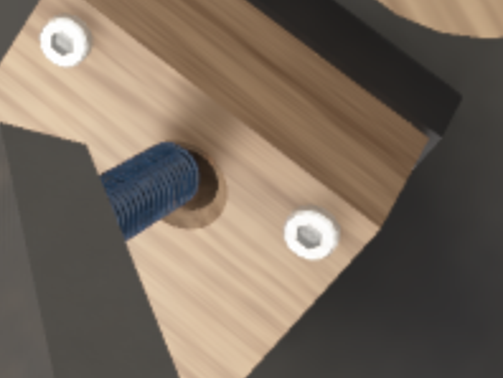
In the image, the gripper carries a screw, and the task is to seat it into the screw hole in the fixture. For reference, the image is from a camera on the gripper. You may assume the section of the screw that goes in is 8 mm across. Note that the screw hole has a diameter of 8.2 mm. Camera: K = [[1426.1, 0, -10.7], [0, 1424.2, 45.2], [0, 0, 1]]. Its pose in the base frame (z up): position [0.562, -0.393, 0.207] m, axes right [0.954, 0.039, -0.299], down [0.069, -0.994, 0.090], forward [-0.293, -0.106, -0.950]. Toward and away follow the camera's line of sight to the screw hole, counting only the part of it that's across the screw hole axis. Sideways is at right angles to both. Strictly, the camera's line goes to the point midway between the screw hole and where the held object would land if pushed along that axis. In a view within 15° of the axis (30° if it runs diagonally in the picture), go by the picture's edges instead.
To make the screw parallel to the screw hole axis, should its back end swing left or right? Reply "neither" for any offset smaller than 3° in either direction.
Right
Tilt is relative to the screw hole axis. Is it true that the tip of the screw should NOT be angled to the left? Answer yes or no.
no
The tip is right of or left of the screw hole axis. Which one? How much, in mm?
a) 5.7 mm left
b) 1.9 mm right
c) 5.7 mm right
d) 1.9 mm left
d
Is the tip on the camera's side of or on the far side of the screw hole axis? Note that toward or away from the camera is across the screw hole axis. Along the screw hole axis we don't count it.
Camera's side
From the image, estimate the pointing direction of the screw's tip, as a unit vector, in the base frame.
[0.24, 0.10, -0.96]
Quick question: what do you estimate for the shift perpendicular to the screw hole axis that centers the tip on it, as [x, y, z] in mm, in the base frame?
[0.3, -2.8, -0.7]
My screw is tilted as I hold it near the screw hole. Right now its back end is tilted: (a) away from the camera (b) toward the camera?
b
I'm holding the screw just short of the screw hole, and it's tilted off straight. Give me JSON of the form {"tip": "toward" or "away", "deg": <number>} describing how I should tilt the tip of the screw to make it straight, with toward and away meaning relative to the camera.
{"tip": "toward", "deg": 5}
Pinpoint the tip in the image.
(170, 173)
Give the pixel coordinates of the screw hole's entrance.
(180, 185)
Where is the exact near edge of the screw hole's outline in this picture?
(199, 163)
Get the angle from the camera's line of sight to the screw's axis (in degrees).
29°
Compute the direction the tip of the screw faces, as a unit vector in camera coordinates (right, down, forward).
[0.52, -0.17, 0.84]
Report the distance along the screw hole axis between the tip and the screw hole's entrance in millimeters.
3.0 mm
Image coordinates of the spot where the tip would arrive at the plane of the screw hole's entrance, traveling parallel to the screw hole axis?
(179, 163)
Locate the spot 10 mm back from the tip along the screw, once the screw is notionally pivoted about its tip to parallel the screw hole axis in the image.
(138, 210)
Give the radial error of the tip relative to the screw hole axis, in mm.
2.9 mm
